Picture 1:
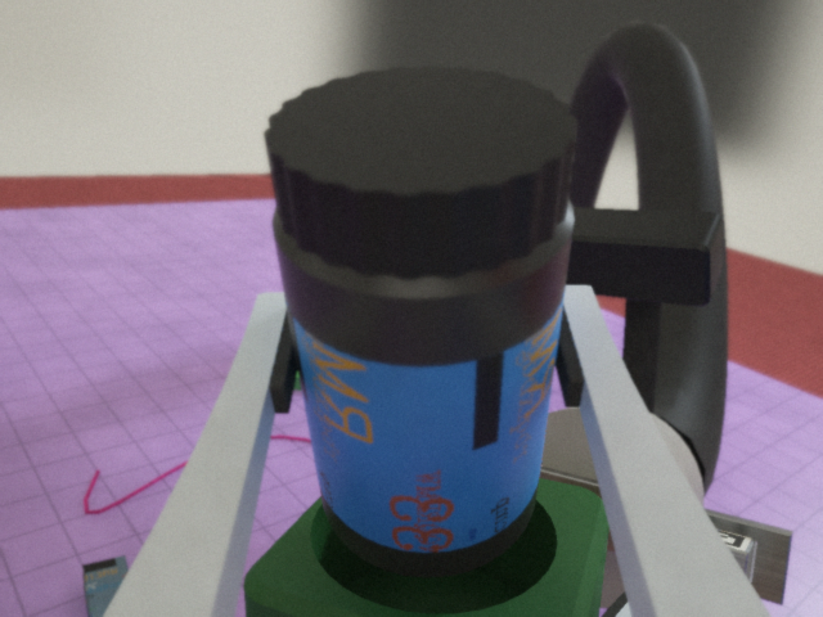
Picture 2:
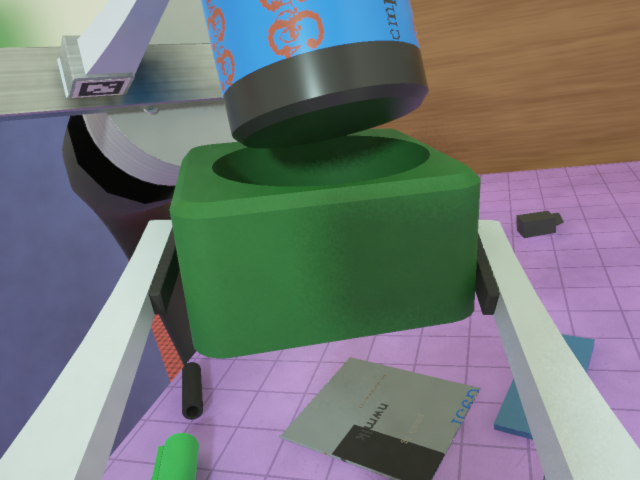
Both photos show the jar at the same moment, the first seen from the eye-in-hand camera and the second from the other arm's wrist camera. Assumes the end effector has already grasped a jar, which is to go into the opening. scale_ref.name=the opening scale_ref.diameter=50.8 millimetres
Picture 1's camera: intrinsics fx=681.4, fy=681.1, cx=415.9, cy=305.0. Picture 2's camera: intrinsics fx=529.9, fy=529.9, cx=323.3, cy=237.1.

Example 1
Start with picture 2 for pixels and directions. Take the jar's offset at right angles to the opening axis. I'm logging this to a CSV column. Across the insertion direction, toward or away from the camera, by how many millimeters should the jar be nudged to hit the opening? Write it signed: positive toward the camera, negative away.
-2.7
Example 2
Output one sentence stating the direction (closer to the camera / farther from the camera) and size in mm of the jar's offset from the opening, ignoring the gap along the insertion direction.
The jar is 2.7 mm closer to the camera.
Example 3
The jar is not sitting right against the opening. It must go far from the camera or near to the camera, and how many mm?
Far from the camera, by 2.7 mm.
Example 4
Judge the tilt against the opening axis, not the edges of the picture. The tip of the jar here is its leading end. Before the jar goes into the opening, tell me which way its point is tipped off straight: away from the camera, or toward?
Toward
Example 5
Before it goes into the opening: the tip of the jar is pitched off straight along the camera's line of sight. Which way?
Toward the lens
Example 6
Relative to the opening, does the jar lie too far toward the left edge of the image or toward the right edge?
It lies too far toward the right edge.
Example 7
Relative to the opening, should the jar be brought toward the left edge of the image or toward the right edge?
It should be brought toward the left edge.
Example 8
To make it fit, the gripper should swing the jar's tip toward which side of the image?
Left
